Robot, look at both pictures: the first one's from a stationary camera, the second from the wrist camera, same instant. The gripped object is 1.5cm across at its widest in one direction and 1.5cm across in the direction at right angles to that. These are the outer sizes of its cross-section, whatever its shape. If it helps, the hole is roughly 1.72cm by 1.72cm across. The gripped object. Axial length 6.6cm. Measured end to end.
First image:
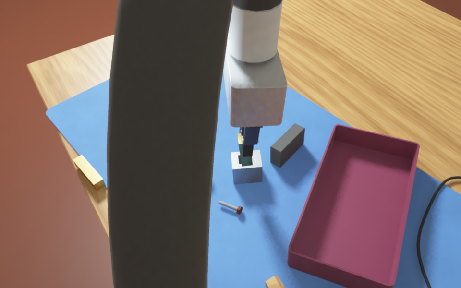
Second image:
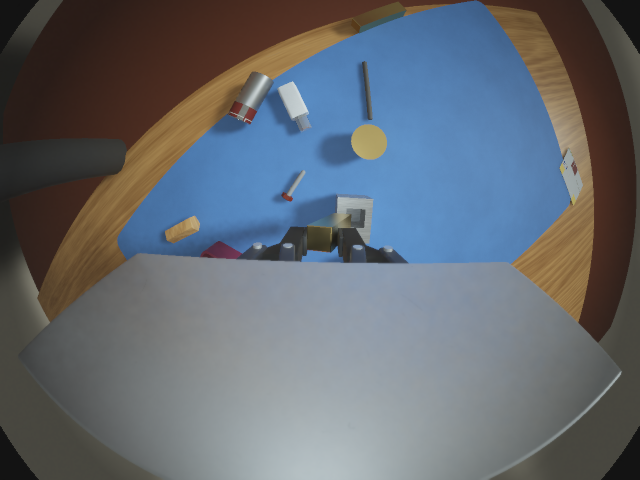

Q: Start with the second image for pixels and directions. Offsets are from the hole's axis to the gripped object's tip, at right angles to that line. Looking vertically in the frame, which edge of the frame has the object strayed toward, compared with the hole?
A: The bottom edge
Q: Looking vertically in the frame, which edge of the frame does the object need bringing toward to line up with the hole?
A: The top edge
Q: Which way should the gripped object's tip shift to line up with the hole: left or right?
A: Right
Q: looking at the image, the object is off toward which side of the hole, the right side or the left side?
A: the left side
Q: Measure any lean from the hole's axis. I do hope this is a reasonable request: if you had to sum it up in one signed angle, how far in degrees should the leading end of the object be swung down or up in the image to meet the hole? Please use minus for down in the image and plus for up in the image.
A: +3°
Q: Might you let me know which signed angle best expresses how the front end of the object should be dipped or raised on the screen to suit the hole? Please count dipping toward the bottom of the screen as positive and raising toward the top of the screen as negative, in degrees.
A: -3°
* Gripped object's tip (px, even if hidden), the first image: (246, 161)
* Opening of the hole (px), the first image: (244, 159)
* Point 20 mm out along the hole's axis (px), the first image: (244, 149)
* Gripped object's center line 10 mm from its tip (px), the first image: (246, 157)
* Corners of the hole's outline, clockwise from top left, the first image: (237, 155), (250, 154), (251, 163), (238, 164)
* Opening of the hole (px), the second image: (355, 218)
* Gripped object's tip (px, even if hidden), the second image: (342, 222)
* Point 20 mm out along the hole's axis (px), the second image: (358, 223)
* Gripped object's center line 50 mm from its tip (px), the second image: (326, 233)
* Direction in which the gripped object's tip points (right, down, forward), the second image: [0.30, -0.22, 0.93]
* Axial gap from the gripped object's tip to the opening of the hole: 9.2 mm
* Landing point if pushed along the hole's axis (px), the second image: (341, 220)
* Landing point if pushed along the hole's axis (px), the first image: (246, 165)
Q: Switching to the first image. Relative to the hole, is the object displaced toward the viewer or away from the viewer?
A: Toward the viewer
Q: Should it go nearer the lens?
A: No
